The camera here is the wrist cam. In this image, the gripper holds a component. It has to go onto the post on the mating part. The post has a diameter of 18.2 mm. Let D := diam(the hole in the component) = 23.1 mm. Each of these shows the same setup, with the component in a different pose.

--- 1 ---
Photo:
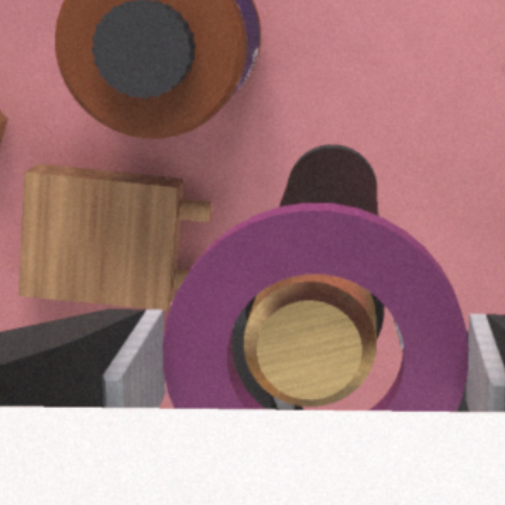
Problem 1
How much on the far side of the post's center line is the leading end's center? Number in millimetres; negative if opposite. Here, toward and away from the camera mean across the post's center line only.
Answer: -0.9

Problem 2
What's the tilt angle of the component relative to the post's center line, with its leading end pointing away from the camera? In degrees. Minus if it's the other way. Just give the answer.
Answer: 0

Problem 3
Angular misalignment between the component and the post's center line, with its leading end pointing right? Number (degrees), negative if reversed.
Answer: 0
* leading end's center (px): (317, 346)

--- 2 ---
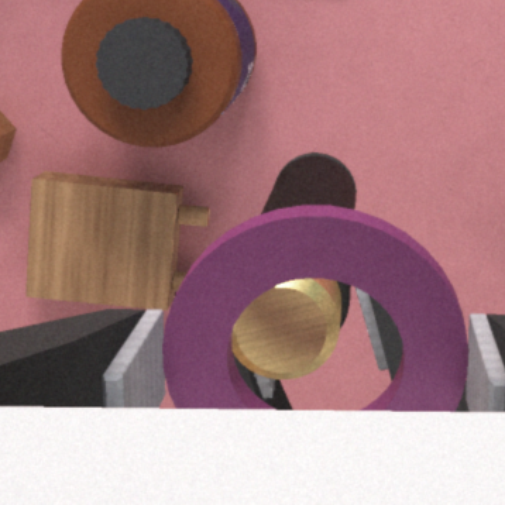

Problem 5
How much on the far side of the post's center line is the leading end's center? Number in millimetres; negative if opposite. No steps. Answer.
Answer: -6.9

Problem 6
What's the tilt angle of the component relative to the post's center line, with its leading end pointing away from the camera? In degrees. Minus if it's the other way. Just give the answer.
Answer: -6

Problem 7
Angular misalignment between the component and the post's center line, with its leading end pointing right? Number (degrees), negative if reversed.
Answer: -1
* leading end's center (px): (317, 343)

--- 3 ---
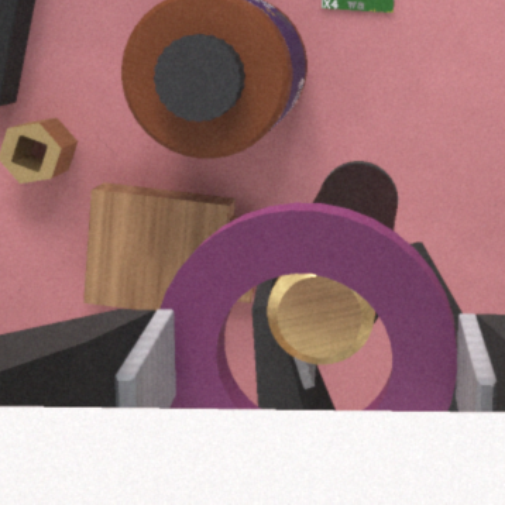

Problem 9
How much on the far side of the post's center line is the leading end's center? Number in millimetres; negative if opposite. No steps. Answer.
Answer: -6.3

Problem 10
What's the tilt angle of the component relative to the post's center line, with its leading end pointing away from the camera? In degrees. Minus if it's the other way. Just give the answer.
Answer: -2

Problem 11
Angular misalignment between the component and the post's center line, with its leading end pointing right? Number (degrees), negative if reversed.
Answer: 1
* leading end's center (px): (308, 345)

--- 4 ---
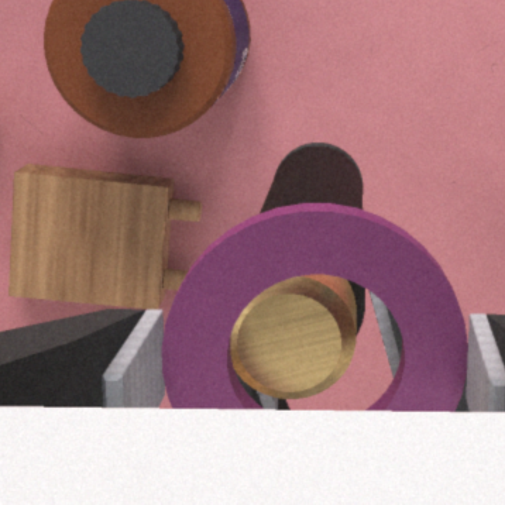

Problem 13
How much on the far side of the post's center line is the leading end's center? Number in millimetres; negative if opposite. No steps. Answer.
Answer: -1.0

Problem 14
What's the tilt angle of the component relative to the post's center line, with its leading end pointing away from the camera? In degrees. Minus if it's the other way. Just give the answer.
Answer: 0

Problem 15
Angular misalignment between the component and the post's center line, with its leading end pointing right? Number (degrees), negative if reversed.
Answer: -2
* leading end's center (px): (316, 345)

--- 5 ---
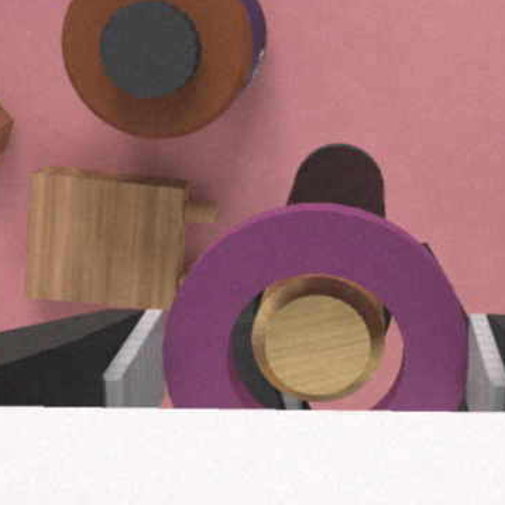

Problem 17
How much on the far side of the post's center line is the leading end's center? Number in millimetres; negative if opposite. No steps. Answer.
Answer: 0.0

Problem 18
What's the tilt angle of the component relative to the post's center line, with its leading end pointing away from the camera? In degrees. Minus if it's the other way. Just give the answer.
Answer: 0

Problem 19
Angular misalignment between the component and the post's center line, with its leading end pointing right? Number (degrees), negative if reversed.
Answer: 0
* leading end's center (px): (317, 346)

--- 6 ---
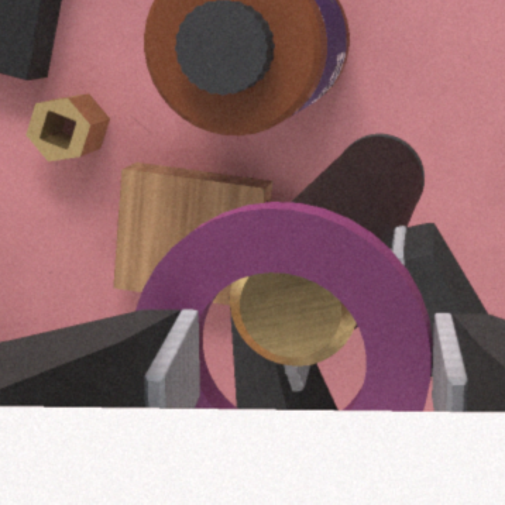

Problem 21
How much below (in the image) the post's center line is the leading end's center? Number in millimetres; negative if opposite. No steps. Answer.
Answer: 4.4

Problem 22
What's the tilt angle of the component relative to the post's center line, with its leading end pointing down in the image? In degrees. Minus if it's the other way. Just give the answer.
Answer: 0

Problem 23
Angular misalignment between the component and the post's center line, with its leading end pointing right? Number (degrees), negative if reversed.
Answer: 0
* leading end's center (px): (285, 346)

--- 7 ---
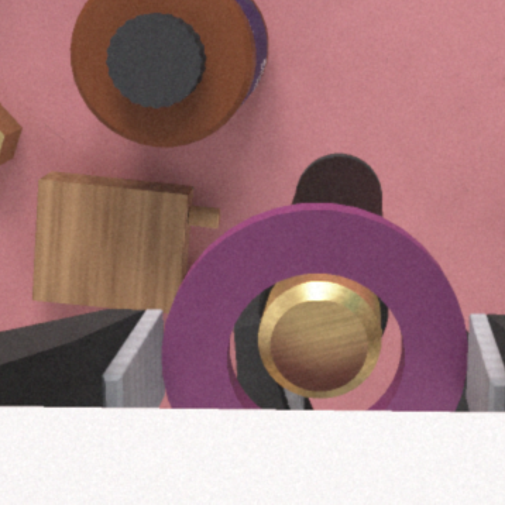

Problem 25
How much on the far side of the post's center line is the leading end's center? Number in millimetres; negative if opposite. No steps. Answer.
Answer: -3.8

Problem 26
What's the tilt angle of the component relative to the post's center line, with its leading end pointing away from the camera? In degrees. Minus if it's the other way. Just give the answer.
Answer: 1

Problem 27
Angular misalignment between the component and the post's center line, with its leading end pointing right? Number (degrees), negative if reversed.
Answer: -3
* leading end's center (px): (316, 346)

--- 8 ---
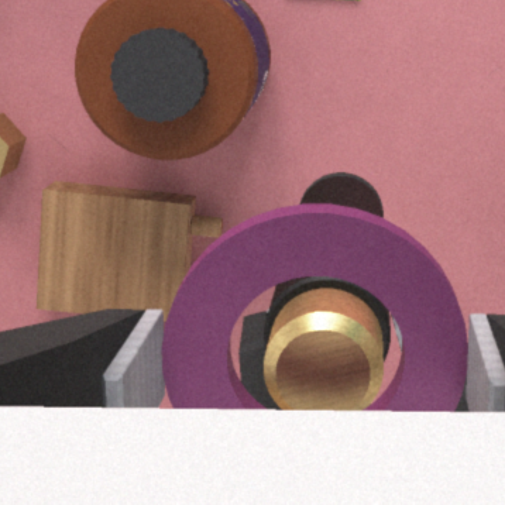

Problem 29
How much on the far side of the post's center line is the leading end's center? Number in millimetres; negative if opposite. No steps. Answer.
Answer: -9.5

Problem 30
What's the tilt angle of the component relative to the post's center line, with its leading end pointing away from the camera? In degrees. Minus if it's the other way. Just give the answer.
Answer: -2

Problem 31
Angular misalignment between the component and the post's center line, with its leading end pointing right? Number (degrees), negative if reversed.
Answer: -3
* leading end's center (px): (316, 345)
